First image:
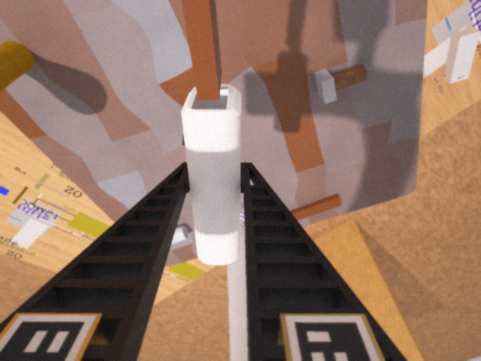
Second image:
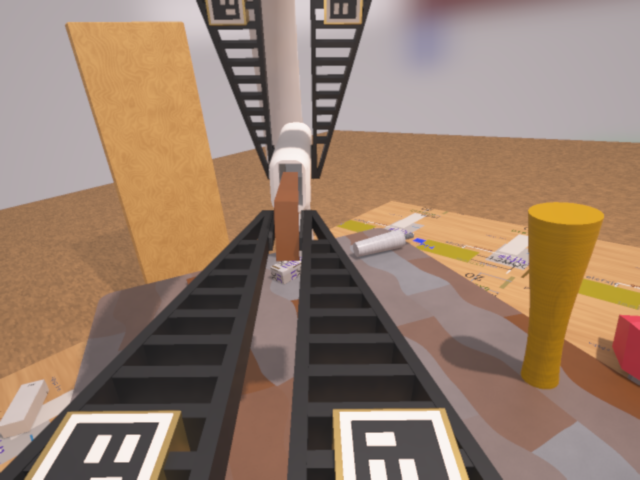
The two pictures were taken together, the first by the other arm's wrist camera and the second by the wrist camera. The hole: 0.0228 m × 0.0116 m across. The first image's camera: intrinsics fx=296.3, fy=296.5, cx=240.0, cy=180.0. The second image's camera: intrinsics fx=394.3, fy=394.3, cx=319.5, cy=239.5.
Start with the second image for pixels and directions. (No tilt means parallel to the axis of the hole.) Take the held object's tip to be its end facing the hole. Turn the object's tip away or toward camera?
toward

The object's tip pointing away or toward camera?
away

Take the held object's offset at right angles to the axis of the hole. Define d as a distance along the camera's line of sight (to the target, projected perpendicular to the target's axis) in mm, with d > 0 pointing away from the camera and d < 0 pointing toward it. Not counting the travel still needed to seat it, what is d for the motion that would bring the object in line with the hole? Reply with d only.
-1

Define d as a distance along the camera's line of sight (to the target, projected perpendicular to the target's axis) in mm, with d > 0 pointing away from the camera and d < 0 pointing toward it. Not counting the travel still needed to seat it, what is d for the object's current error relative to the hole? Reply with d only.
1
